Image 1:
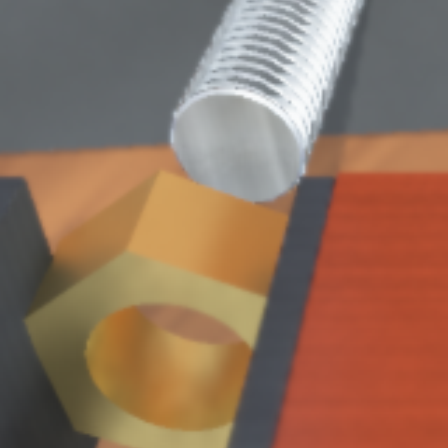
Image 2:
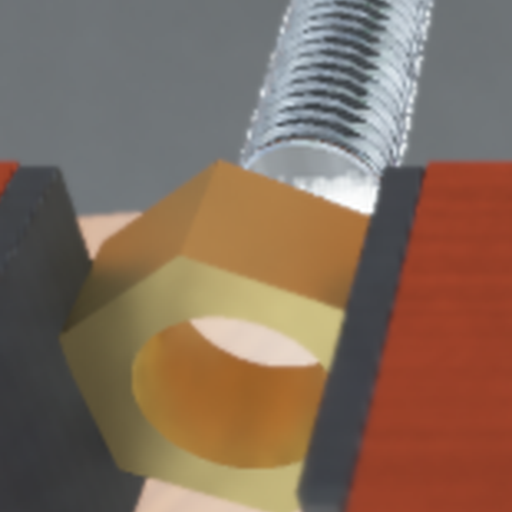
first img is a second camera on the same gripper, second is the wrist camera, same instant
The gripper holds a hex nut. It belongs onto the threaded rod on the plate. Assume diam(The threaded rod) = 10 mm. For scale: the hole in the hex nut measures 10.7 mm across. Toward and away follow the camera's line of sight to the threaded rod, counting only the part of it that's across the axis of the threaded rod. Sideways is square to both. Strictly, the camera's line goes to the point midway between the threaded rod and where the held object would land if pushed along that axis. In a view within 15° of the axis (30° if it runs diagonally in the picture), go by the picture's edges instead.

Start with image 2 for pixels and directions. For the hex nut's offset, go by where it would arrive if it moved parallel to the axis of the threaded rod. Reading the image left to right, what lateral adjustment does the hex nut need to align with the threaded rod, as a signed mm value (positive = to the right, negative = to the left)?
+1.0 mm
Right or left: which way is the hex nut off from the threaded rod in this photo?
It's off to the left.
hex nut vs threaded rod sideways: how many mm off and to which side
1.0 mm, left
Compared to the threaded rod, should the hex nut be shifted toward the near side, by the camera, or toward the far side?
Toward the far side, 2.7 mm.
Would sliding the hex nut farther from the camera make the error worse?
No
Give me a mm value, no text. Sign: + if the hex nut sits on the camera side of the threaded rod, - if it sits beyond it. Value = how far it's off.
2.7
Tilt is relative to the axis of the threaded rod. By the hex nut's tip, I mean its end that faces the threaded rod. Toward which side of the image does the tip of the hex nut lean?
Right
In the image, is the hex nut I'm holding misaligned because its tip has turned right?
Yes
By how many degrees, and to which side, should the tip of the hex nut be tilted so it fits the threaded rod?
2.2° to the left
